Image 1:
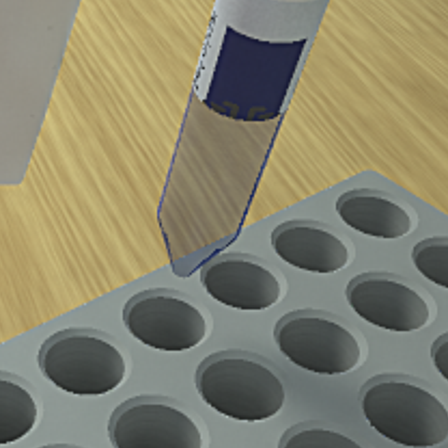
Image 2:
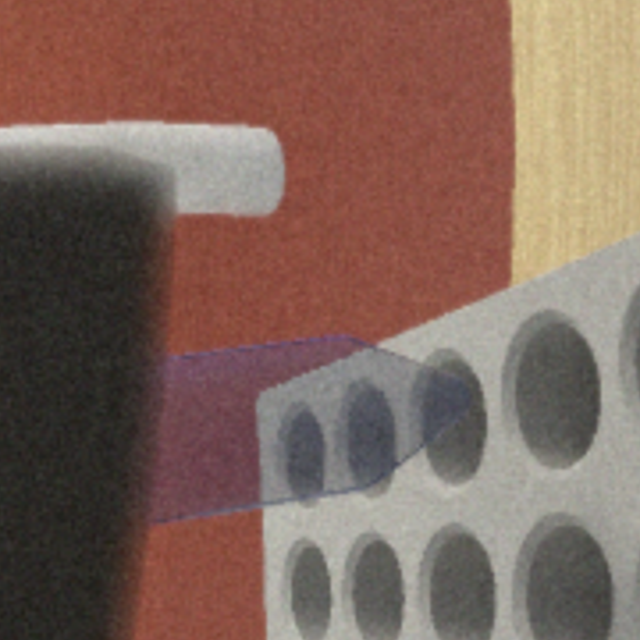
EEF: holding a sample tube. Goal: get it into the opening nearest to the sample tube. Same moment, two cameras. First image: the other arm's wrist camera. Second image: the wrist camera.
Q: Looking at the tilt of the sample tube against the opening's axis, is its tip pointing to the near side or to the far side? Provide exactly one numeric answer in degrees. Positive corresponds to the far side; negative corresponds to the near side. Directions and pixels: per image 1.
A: 6

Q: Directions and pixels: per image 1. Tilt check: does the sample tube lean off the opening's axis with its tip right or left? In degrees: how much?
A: 4 degrees left

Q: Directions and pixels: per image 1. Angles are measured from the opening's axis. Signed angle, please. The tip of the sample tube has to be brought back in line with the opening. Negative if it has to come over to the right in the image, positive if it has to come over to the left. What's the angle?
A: -4°
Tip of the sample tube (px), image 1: (182, 270)
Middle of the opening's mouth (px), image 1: (167, 318)
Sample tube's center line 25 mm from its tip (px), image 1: (205, 200)
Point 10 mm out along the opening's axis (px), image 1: (173, 291)
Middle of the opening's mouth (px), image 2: (548, 395)
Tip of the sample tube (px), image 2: (460, 396)
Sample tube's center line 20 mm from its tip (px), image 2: (343, 413)
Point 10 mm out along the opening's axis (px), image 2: (498, 394)
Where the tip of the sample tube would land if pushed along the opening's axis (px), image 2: (551, 399)
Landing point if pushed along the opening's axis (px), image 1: (171, 318)

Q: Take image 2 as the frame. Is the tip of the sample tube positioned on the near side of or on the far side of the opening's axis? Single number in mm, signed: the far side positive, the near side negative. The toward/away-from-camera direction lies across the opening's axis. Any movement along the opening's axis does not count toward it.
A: -0.8
